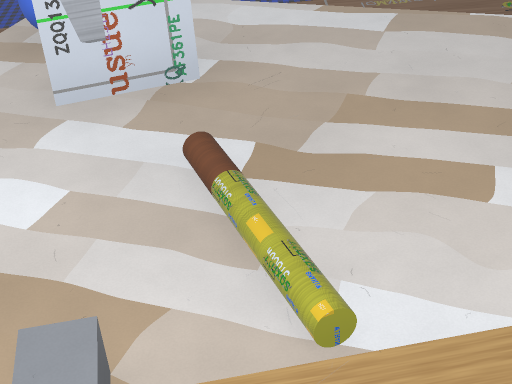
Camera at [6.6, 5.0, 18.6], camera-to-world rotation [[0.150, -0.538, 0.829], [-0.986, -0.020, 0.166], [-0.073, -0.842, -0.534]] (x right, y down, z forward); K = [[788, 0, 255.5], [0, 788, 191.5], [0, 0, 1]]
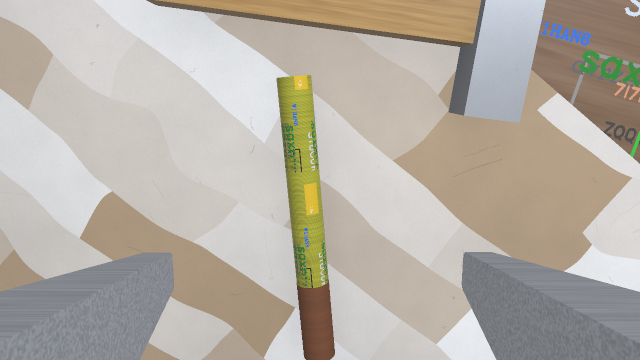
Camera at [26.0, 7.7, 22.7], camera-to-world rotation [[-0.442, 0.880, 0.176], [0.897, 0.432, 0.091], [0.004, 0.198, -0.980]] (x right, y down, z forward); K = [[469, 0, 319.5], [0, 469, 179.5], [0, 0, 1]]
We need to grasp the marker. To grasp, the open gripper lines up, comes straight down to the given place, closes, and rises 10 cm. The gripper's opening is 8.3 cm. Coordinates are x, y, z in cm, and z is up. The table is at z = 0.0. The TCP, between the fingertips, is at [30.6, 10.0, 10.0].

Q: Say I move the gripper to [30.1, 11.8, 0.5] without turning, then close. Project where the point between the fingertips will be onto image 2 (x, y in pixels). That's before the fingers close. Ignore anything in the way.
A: [355, 199]

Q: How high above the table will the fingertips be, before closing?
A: 0.5 cm

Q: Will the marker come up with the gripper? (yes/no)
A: yes

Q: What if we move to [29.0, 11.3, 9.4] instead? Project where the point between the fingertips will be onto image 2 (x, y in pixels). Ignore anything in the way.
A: [380, 232]

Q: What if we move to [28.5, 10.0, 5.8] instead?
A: [343, 175]

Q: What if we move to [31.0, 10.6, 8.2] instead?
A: [330, 263]

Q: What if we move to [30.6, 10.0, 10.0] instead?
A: [319, 266]
